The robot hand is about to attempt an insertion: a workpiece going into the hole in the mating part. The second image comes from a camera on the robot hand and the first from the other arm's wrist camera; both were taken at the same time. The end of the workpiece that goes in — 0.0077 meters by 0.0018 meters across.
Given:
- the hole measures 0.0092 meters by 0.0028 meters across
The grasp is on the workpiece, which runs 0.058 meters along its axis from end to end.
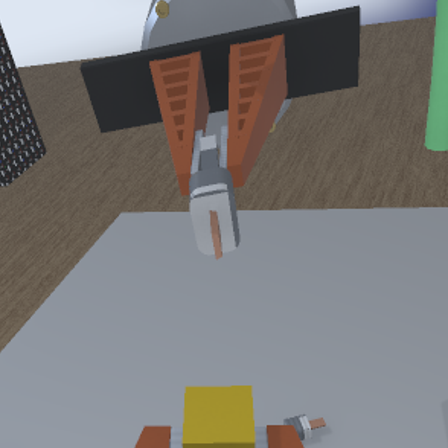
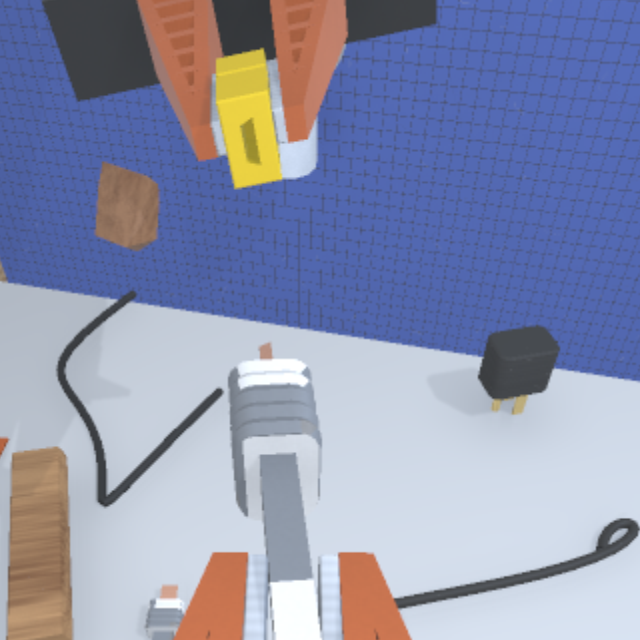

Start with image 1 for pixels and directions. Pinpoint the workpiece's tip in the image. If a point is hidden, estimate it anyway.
(217, 246)

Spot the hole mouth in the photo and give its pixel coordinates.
(218, 422)

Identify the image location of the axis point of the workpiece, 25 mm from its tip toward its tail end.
(213, 200)

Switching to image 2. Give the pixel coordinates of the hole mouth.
(250, 143)

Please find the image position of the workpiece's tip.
(265, 362)

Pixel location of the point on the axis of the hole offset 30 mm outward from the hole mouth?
(253, 216)

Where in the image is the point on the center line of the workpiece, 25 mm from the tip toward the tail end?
(277, 470)

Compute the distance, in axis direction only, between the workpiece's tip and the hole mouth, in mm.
68.1

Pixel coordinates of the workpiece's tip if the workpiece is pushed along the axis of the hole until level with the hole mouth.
(254, 163)

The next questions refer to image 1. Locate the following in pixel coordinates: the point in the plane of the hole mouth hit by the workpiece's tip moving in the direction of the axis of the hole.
(218, 438)

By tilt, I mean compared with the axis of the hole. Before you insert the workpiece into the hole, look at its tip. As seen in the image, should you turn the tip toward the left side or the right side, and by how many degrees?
The left side, 2.0 degrees

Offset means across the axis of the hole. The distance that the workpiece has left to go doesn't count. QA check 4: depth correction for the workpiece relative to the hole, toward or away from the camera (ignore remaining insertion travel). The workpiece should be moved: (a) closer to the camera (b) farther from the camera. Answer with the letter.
a

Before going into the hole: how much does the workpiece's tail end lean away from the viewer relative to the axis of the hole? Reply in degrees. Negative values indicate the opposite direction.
-1.4

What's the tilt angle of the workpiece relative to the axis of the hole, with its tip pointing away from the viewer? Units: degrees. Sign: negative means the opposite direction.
1.4

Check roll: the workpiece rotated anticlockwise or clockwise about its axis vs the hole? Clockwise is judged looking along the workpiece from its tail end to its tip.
clockwise

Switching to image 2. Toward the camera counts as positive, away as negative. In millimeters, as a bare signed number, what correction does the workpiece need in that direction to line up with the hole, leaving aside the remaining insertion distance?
3.9
